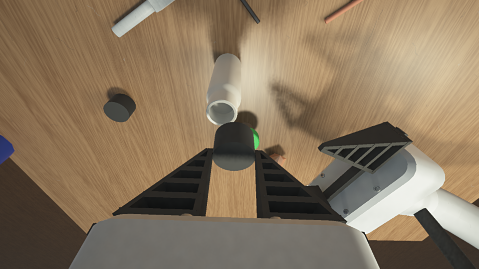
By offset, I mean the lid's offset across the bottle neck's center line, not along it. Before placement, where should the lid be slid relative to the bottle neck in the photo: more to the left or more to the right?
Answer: It should be slid more to the left.

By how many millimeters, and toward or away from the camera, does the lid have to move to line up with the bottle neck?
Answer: 11 mm toward the camera.
